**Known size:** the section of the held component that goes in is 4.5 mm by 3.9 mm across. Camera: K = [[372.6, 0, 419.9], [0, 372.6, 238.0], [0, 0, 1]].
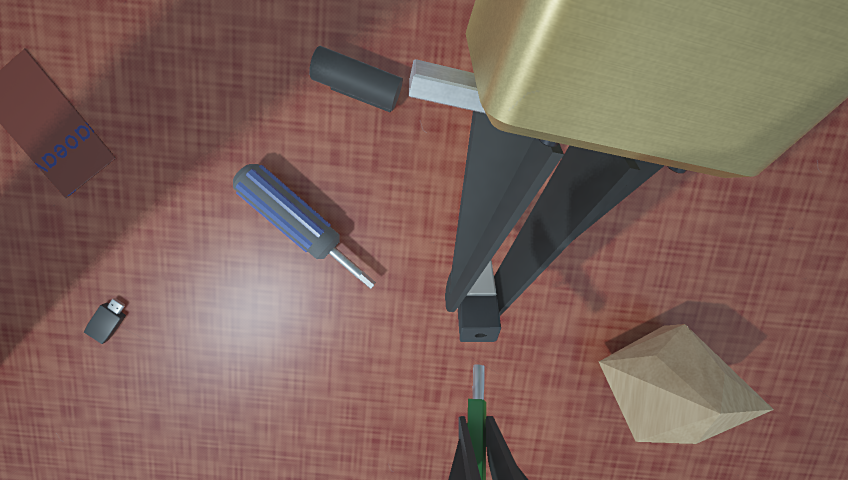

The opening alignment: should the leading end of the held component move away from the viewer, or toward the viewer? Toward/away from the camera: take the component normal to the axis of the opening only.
toward

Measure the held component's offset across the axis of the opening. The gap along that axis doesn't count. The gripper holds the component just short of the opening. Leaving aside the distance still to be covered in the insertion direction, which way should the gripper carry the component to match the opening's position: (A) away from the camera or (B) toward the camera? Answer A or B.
B

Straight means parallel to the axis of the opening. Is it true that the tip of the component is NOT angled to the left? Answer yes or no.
yes

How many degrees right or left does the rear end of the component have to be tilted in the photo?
7° right.

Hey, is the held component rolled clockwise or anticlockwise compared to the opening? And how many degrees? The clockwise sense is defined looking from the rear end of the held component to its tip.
Can't tell exactly from this view: somewhere between 1° clockwise and 41° anticlockwise. A closer look or another angle would help.

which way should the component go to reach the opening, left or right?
right

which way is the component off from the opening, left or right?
left
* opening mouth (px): (479, 335)
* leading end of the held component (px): (478, 365)
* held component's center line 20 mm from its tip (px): (477, 418)
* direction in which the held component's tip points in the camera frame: [0.10, -0.84, 0.53]
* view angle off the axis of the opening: 68°
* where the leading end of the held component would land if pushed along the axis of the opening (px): (475, 341)
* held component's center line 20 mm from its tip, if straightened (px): (483, 418)
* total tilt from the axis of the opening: 8°
